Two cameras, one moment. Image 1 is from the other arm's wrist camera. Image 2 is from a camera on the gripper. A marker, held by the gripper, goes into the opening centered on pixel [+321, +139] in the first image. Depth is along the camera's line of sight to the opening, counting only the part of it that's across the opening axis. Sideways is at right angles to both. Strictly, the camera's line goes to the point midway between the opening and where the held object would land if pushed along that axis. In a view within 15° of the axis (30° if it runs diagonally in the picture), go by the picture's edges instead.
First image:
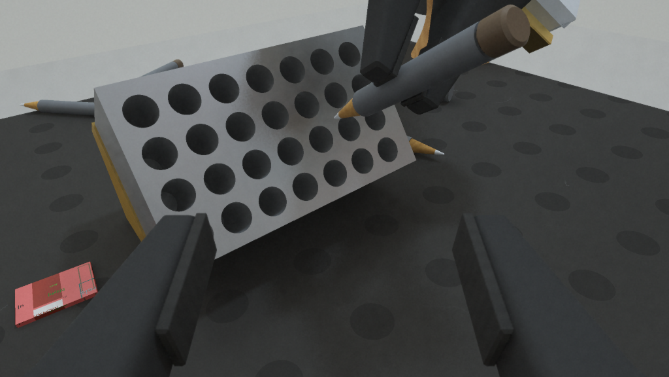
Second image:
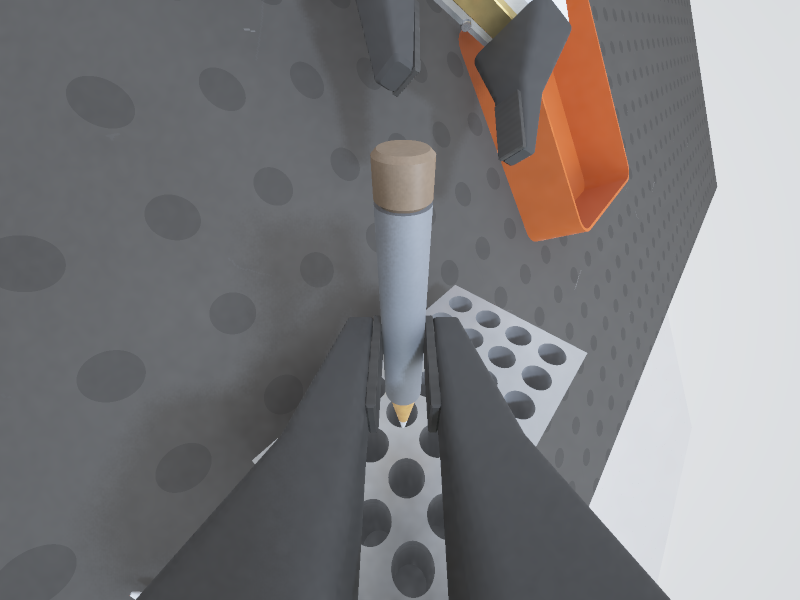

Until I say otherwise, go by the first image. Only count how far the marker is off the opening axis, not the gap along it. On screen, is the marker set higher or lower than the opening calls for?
higher

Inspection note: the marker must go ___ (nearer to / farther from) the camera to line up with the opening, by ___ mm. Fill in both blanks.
Nearer to, 7.4 mm

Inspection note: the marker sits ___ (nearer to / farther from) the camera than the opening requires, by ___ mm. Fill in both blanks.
Farther from, 7.4 mm
